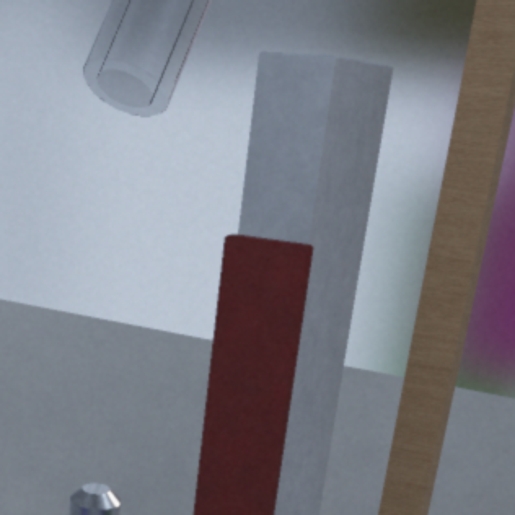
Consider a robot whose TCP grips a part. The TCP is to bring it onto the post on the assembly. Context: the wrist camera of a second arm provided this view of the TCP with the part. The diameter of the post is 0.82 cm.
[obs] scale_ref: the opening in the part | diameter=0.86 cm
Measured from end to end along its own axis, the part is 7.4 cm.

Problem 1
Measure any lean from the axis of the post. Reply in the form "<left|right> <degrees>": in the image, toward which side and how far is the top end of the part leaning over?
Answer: right 17

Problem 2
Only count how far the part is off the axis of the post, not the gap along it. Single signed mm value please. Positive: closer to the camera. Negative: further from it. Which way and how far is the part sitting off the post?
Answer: -7

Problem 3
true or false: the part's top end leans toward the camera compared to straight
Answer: false

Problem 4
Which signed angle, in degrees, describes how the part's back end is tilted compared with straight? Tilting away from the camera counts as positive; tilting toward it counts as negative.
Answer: +31°
